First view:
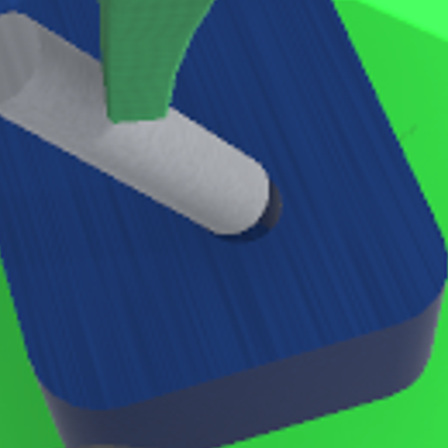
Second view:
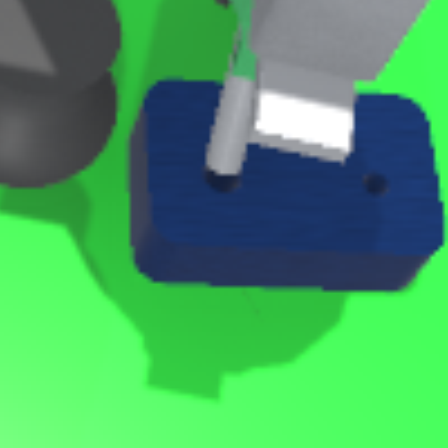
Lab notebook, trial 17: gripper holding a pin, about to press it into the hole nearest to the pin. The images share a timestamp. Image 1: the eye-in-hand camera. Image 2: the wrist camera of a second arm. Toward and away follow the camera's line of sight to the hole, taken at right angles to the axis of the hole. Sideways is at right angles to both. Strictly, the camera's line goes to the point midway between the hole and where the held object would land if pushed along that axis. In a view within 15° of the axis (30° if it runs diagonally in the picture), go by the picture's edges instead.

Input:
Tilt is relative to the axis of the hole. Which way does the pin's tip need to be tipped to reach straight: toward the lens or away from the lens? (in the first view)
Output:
Toward the lens, by 5.8°.
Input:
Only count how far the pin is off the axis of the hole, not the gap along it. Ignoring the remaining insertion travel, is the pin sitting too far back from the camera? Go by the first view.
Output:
No.
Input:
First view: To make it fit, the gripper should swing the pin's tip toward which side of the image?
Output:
Left
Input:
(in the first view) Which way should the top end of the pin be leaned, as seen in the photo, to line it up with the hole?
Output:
Right
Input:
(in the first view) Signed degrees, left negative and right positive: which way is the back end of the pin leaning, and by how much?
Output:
-28.5°
